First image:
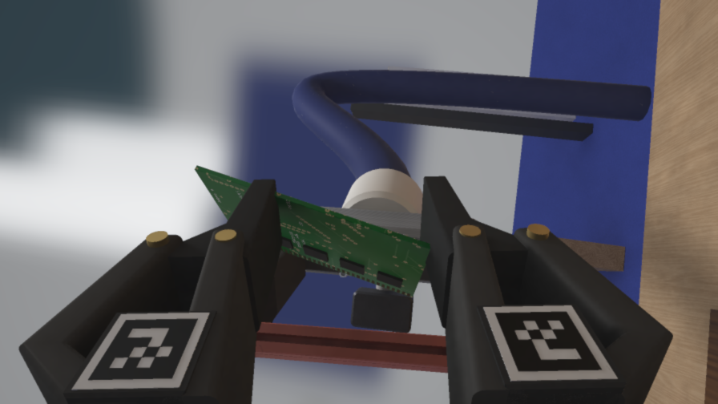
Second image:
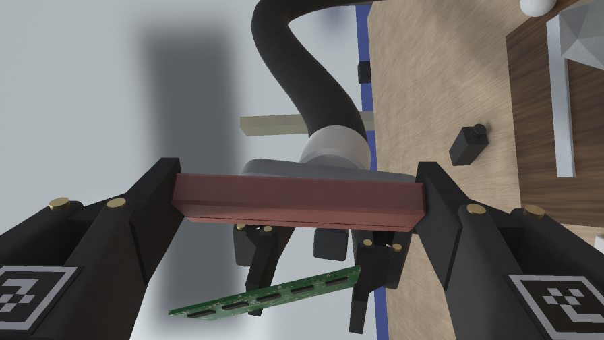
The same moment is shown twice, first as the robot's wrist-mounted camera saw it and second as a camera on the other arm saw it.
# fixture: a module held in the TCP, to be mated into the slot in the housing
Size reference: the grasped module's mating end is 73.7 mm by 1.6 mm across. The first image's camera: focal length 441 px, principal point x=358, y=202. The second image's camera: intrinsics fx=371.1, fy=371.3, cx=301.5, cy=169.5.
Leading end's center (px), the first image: x=322, y=263
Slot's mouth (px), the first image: x=346, y=343
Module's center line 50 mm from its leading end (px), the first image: x=308, y=206
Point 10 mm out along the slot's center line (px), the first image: x=344, y=339
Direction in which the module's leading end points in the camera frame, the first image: [0.00, 0.45, 0.89]
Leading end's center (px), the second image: x=264, y=289
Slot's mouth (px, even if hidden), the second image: x=299, y=213
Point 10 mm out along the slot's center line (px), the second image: x=300, y=220
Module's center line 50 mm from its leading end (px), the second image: x=282, y=302
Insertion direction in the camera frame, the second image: [-0.03, -0.39, -0.92]
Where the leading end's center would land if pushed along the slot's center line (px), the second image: x=262, y=288
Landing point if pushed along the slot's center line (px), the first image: x=324, y=268
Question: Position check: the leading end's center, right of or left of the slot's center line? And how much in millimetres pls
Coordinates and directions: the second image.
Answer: Left, 13 mm
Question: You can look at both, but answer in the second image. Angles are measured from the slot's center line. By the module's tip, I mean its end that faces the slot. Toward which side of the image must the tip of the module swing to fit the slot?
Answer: Right
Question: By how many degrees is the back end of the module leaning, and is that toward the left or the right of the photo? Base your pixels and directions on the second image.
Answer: 3°, toward the right.
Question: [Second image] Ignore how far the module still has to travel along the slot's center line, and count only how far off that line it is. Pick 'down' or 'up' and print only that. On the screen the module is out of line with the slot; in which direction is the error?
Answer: down
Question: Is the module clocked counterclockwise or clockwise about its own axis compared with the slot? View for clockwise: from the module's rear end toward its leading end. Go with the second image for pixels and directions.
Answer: Clockwise
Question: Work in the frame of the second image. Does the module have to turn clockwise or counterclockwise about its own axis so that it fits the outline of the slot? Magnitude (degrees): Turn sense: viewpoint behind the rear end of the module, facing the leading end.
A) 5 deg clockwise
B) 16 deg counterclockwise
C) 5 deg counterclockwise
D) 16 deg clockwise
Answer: B
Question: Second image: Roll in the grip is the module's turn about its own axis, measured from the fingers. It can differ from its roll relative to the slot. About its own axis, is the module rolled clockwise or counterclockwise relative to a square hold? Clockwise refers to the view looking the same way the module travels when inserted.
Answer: Clockwise
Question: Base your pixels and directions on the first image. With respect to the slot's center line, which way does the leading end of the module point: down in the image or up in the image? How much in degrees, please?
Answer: Down, 1 deg
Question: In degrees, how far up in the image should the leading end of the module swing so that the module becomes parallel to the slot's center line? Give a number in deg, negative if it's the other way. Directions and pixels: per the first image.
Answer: 1
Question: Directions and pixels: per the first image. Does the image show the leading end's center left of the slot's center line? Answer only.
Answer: Yes
